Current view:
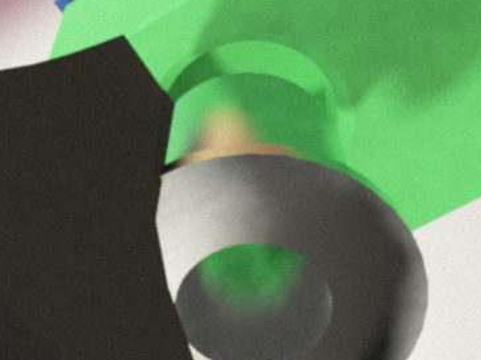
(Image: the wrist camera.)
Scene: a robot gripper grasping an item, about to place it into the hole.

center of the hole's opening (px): (250, 130)
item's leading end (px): (247, 160)
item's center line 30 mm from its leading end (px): (252, 303)
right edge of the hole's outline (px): (340, 116)
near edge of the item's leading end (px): (234, 73)
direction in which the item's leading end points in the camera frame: [0.00, -0.47, 0.88]
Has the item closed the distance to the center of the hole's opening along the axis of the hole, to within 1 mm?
no
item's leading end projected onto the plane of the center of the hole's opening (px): (242, 125)
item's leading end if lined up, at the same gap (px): (256, 166)
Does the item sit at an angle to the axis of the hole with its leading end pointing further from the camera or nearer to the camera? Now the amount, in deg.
further, 4.9°
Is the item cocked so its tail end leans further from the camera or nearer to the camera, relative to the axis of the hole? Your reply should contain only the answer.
nearer
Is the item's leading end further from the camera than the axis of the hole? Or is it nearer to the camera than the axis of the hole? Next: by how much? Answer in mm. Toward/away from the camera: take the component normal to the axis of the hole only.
nearer, 1.0 mm
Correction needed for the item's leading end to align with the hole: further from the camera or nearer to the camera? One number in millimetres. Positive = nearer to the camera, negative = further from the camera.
-1.0
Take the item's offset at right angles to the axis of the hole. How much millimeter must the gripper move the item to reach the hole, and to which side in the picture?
1.1 mm to the right
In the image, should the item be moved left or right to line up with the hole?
Right
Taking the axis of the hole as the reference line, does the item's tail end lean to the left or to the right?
left
